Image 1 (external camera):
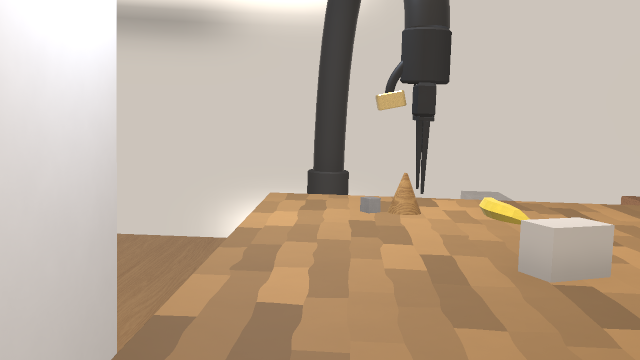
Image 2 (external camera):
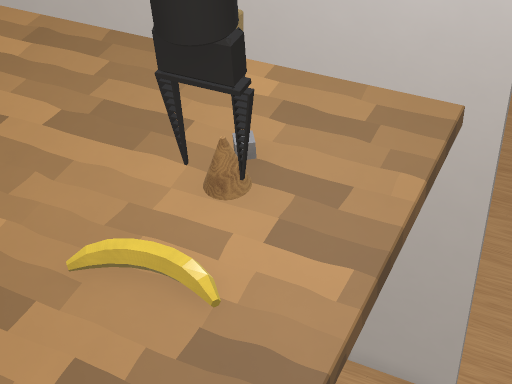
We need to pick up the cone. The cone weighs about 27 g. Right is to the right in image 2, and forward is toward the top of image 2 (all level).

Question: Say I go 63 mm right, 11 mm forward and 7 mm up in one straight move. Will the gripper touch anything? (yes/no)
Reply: yes
